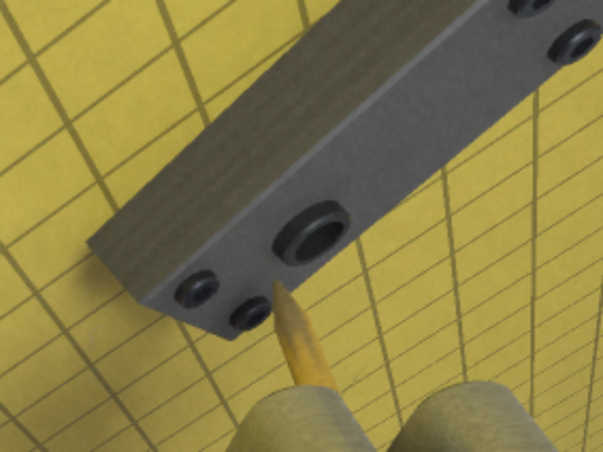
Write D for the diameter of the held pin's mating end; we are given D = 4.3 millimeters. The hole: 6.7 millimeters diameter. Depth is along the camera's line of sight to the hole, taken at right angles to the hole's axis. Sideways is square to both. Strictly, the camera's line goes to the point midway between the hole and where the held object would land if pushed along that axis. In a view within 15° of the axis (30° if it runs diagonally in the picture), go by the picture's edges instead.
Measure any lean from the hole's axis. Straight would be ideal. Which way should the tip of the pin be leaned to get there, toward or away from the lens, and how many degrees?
Toward the lens, 9°
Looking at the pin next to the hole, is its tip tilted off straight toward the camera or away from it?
Its tip is tilted off away from the camera.
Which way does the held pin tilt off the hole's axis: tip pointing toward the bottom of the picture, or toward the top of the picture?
up
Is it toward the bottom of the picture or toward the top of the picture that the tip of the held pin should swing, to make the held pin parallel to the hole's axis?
down
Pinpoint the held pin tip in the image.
(275, 281)
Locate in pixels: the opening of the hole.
(319, 241)
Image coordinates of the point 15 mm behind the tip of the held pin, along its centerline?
(314, 380)
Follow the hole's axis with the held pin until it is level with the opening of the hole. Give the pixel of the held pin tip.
(274, 279)
